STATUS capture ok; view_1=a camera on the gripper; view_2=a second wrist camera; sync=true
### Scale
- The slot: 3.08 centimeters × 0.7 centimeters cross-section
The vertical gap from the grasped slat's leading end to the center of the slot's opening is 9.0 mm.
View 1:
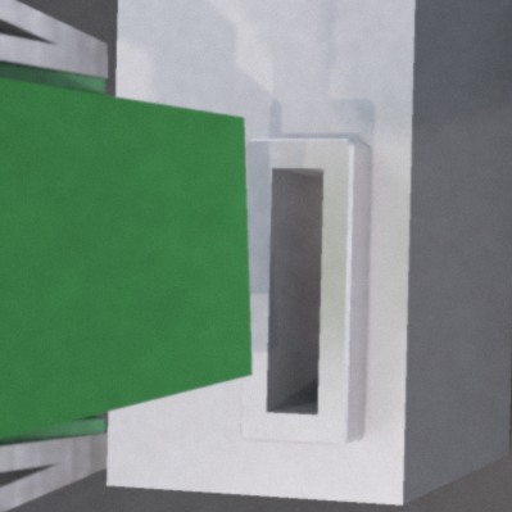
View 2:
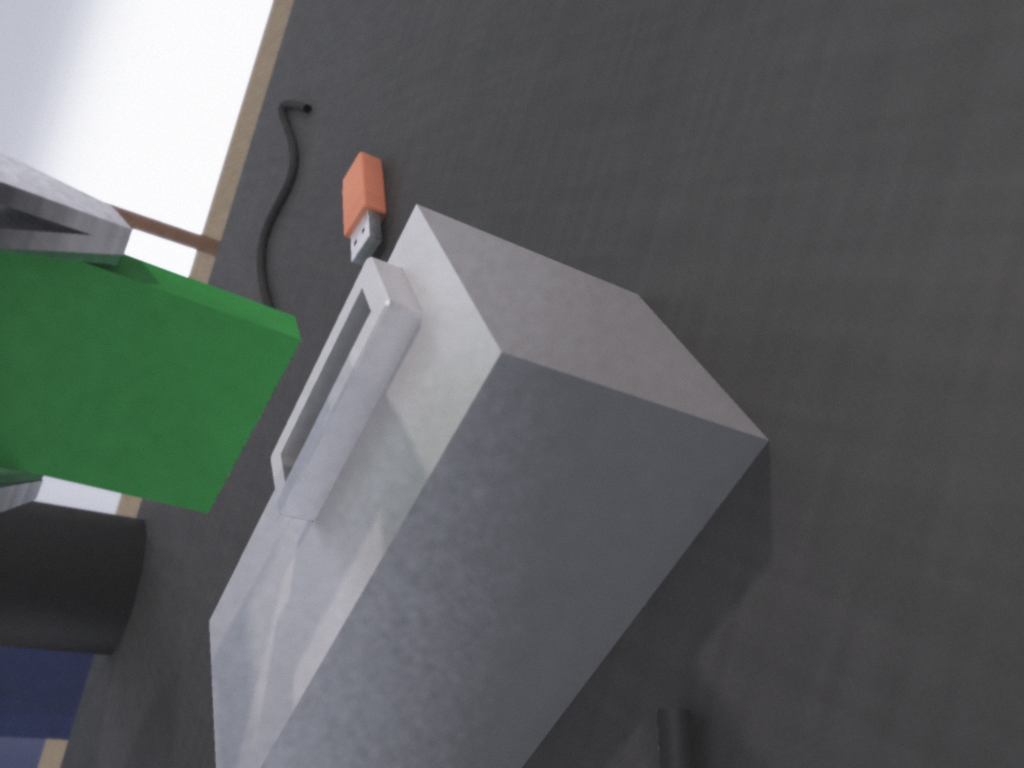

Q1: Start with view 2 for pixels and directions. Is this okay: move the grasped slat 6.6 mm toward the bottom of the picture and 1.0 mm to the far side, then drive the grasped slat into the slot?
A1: Not yet. That move goes the wrong way. Tilt the grasped slat's tail end 3° toward the bottom of the picture, pivoting on its tip. Move the grasped slat 6.6 mm toward the top of the picture and 1.0 mm to the far side. Then guide it straight in.
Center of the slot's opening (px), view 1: (294, 291)
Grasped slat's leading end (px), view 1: (224, 247)
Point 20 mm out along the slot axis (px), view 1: (201, 292)
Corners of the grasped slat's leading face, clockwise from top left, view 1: (195, 119), (245, 117), (253, 374), (203, 373)
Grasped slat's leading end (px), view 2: (251, 417)
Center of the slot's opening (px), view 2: (322, 387)
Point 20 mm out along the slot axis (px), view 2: (183, 349)
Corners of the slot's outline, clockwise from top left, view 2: (362, 287), (371, 311), (285, 482), (280, 453)
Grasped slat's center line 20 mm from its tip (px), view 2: (101, 372)
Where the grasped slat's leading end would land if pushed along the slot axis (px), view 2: (312, 431)
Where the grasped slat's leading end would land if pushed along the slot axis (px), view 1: (264, 249)

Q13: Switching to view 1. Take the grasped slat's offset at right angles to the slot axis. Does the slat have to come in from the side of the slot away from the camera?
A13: Yes

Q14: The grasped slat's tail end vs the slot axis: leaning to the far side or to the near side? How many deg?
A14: 0°
